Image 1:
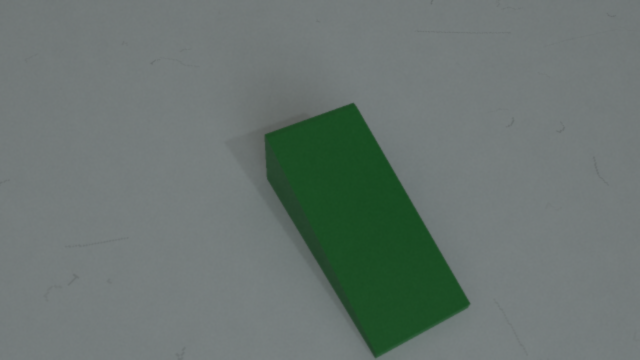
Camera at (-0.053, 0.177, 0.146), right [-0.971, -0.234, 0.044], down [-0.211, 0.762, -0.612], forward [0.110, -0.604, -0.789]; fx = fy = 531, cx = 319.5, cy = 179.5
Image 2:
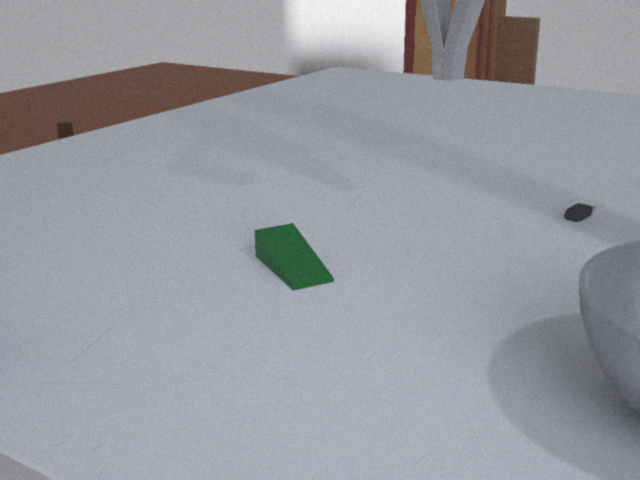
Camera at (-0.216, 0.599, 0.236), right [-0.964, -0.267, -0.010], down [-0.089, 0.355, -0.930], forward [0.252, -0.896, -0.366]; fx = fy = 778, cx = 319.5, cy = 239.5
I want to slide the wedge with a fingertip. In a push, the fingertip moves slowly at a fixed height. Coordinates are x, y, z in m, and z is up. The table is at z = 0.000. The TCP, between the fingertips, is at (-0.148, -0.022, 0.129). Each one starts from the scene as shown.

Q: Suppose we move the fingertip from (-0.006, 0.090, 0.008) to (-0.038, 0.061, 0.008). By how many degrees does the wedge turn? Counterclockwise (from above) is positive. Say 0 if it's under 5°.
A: -44

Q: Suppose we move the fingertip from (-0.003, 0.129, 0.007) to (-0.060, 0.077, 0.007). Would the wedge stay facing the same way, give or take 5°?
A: No.

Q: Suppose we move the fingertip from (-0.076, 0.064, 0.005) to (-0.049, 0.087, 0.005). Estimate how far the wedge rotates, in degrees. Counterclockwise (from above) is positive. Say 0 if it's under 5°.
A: -39

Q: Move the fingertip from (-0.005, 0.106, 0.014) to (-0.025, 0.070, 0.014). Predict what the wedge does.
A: It slides, and turns clockwise by about 25° (seen from above).

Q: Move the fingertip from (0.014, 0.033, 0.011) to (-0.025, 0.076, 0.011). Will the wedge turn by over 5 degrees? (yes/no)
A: yes

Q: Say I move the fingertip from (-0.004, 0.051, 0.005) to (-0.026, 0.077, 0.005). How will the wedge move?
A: It slides, and turns counterclockwise by about 25° (seen from above).

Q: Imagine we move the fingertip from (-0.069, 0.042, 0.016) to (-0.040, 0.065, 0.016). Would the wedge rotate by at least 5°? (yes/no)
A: yes

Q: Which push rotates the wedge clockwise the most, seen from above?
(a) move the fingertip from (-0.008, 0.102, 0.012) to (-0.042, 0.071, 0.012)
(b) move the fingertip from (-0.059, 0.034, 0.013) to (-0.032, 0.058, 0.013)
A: (a)

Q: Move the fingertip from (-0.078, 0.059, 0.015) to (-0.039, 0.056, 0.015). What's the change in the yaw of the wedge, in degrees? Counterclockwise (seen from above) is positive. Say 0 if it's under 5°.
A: 23
